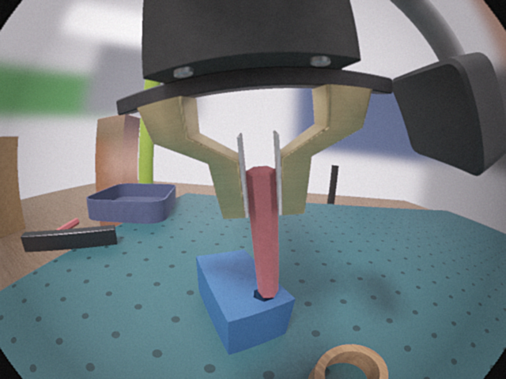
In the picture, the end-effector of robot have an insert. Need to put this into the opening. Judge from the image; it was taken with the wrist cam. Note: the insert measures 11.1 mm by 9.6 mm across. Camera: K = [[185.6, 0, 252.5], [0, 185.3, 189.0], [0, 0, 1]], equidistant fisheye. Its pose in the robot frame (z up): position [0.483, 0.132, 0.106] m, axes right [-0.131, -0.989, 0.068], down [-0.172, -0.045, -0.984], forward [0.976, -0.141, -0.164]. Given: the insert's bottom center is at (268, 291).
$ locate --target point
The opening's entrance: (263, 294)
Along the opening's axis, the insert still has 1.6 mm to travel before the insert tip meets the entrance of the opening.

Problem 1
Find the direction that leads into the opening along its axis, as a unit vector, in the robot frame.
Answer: [0.00, 0.00, -1.00]
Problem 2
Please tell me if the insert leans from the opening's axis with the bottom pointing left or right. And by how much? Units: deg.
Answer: 6° right
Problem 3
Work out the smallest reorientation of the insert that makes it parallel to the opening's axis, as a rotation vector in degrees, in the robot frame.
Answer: [11, 13, 0]
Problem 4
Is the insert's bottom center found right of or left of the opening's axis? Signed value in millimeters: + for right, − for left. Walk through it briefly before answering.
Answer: Bottom at (268, 291), opening at (263, 294)
Gap along the axis ≈ 1.6 mm
Pushed straight in, it lands at (268, 293)
Its miss has a component of 4.0 px right
Scale that way ≈ 1.8 px/mm
Offset = 4.0 / 1.8 = 2.2 mm
Answer: 2.2
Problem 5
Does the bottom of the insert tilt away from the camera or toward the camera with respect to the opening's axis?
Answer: away
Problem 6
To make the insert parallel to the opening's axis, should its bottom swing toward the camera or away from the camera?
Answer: toward
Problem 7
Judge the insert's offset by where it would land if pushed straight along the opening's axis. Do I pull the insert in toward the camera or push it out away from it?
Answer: Pull it in toward the camera, 1.6 mm.
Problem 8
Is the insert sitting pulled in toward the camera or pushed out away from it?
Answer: Pushed out away from the camera, 1.6 mm.
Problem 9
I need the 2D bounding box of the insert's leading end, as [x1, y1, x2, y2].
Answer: [260, 285, 276, 297]
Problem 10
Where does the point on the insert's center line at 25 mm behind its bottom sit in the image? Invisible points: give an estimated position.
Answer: (266, 261)
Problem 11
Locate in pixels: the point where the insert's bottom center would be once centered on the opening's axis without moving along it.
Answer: (264, 292)
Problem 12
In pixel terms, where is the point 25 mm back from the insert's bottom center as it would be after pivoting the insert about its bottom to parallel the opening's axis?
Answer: (273, 253)
